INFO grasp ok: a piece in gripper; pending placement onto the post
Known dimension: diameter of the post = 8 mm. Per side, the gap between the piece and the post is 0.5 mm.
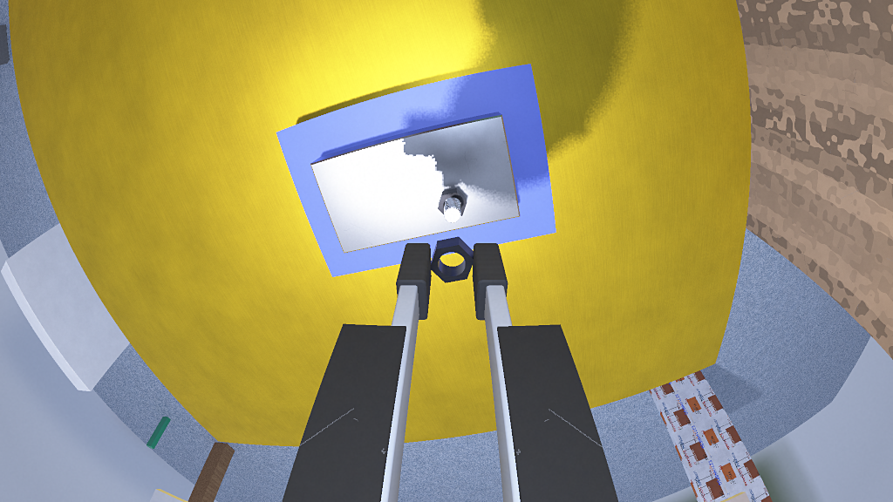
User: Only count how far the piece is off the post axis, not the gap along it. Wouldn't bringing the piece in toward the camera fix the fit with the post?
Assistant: No
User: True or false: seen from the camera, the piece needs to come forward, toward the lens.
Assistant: False
